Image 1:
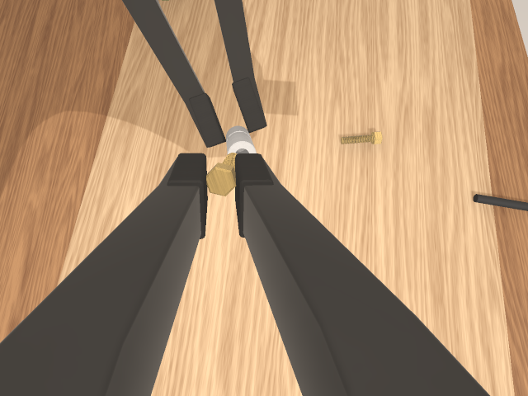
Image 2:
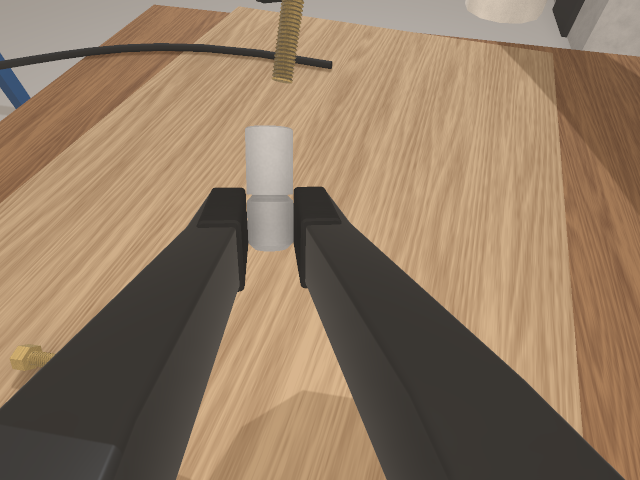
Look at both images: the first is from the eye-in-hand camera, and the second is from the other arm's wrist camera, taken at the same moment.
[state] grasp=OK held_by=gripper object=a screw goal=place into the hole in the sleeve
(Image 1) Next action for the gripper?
Swing the screw's rear end 10° to the right and 5° further from the camera, pivoting on its tip. Move the screw 4.2 mm to the right and 3.0 mm further from the camera. Then guide it straight in.
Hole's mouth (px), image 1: (242, 155)
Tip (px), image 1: (233, 159)
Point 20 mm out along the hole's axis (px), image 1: (245, 170)
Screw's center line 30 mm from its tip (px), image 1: (220, 181)
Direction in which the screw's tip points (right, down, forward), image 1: [0.03, -0.36, 0.93]
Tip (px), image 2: (281, 81)
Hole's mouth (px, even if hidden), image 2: (269, 128)
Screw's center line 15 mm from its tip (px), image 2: (290, 21)
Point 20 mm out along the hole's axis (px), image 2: (267, 54)
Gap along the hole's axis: 12.1 mm
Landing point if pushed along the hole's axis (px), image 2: (282, 127)
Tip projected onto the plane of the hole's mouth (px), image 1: (232, 151)
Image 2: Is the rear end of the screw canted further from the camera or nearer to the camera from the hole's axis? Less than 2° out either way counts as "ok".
Nearer
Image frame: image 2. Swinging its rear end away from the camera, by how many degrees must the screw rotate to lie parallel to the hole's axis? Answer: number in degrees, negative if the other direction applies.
7
